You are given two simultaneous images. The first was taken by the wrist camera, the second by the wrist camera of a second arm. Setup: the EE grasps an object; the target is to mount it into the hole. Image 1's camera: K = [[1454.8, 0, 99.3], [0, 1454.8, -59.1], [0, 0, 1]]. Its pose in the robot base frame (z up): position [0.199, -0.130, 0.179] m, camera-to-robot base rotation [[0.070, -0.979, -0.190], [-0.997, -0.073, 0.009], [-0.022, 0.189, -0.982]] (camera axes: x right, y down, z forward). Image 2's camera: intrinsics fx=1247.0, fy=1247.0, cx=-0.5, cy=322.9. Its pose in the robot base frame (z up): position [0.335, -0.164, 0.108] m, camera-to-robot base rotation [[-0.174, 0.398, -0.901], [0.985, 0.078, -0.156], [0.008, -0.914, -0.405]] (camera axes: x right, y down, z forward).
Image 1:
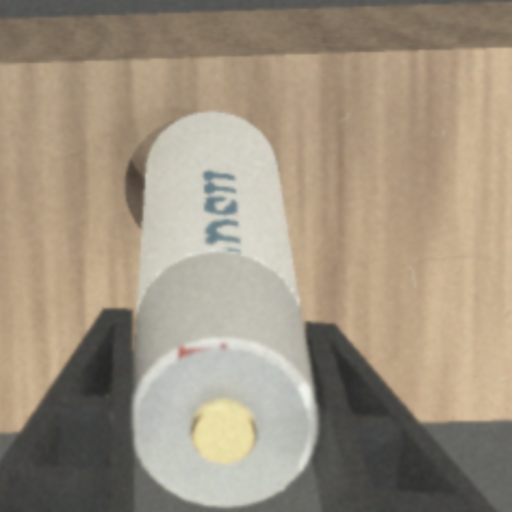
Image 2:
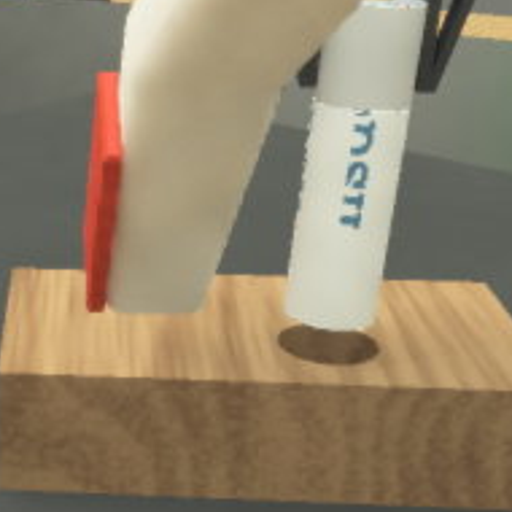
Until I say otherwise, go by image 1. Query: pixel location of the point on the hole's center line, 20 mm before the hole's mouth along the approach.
(205, 256)

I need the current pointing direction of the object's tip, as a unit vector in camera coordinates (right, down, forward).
[0.06, -0.23, 0.97]

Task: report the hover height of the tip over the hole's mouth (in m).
0.0067

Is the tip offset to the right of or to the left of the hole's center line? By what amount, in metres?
0.0018 m right

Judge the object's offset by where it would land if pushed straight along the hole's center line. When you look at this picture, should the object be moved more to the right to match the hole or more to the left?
left

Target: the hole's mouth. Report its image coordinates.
(197, 186)

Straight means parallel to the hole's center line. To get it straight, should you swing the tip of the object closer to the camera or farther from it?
farther

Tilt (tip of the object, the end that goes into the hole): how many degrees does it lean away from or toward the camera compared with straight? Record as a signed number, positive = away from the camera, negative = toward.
-2.1°

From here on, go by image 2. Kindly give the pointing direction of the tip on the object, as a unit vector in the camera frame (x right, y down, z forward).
[-0.05, 0.93, 0.37]

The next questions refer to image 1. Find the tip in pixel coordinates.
(211, 172)

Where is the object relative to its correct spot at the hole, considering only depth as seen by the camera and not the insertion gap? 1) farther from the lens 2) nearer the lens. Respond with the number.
2

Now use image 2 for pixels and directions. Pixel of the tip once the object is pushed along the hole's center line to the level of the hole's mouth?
(323, 353)

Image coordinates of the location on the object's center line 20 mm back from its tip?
(346, 196)

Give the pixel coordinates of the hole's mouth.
(328, 343)

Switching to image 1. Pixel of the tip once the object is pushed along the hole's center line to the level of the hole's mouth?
(208, 152)

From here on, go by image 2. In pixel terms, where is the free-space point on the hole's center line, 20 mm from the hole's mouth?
(342, 229)

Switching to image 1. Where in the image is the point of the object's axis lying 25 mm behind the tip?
(216, 276)

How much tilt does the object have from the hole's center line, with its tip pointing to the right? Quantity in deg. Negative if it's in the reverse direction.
+2.3

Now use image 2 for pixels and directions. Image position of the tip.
(328, 316)

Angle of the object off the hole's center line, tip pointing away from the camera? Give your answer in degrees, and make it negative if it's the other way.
-2.7
